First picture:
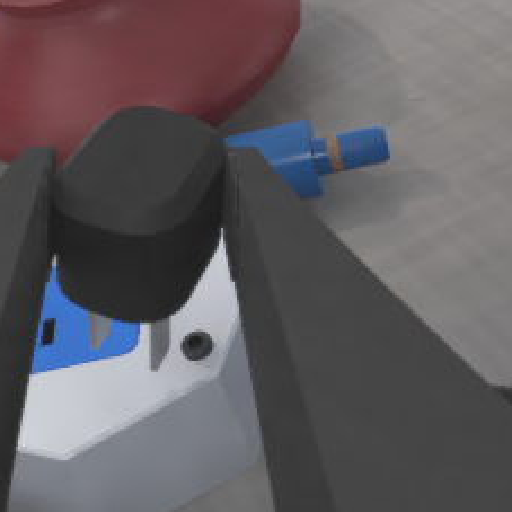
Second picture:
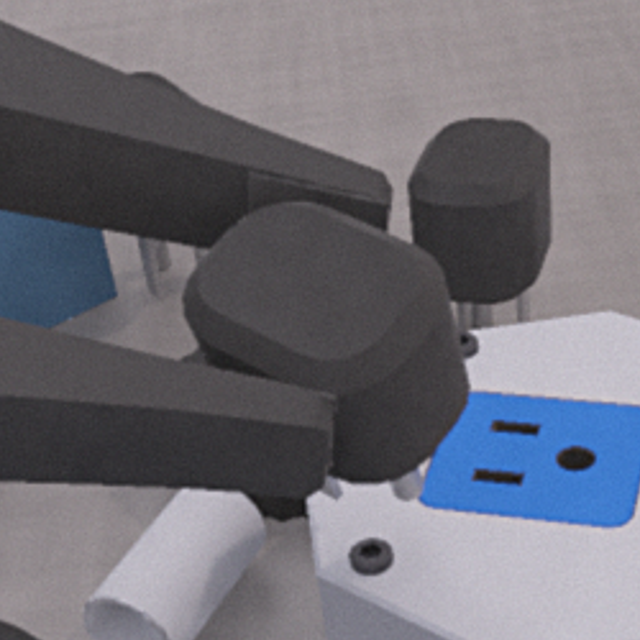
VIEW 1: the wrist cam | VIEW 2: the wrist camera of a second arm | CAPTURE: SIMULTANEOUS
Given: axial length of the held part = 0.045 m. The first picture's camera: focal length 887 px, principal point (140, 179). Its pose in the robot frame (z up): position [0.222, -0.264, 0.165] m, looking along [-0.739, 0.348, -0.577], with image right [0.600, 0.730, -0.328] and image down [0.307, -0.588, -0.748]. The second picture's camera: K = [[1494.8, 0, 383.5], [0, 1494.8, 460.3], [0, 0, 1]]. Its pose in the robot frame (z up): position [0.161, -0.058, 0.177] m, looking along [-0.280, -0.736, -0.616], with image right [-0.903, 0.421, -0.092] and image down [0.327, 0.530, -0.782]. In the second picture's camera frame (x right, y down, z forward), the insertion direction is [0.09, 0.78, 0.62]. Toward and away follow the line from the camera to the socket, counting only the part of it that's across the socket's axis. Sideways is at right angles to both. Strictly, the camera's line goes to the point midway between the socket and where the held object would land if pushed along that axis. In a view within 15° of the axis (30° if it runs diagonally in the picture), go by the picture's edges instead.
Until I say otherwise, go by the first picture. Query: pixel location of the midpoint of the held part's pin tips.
(140, 331)

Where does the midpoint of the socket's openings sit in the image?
(76, 309)

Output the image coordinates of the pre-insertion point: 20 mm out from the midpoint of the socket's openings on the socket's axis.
(41, 247)

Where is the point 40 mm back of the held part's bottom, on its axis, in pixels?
(140, 175)

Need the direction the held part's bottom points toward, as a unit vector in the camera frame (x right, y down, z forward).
[0.00, 0.78, 0.63]

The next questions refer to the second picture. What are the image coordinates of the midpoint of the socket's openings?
(538, 454)

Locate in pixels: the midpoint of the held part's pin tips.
(376, 472)

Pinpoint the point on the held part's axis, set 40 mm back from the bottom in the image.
(315, 302)

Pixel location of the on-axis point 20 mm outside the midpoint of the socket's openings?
(534, 349)

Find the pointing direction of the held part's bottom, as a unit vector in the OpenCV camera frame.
[0.19, 0.54, 0.82]

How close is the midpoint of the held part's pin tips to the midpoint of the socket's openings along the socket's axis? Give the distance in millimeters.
9.2 mm

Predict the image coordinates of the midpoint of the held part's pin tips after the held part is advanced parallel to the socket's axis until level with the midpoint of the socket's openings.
(382, 519)

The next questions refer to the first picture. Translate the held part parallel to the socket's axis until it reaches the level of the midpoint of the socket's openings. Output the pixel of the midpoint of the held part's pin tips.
(155, 360)

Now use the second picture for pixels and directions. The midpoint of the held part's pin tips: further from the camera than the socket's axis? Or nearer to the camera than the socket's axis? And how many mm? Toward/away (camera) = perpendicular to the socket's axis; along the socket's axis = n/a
nearer, 12.8 mm

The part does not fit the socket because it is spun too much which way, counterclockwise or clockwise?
clockwise

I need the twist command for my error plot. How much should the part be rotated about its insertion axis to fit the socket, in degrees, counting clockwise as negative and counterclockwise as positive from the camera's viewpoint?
23°

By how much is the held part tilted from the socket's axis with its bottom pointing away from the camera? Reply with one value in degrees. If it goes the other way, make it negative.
18

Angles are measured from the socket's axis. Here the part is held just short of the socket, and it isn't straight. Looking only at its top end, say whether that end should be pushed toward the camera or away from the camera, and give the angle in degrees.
Away from the camera, 18°

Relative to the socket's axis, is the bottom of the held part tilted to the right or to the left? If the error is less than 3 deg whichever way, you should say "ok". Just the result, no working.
right

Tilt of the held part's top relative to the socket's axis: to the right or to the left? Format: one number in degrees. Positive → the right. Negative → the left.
-6

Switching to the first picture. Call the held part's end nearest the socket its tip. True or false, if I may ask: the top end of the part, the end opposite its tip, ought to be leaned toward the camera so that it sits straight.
False

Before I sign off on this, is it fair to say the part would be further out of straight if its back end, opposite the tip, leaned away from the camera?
No
